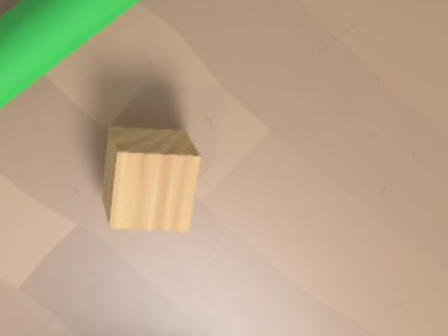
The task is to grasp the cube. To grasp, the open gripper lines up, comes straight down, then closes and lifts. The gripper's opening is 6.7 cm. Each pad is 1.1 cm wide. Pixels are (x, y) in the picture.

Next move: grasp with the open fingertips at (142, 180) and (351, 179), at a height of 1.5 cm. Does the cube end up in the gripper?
No.
